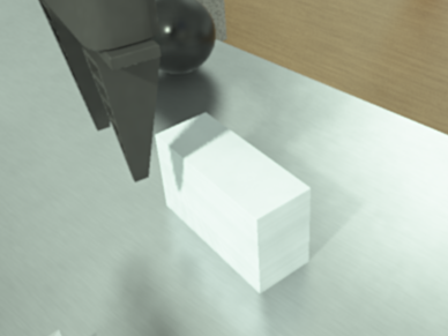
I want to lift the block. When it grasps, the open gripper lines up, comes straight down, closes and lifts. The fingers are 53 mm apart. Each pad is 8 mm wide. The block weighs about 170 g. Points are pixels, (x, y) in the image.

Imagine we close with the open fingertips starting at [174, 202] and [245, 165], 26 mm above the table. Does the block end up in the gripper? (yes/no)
yes
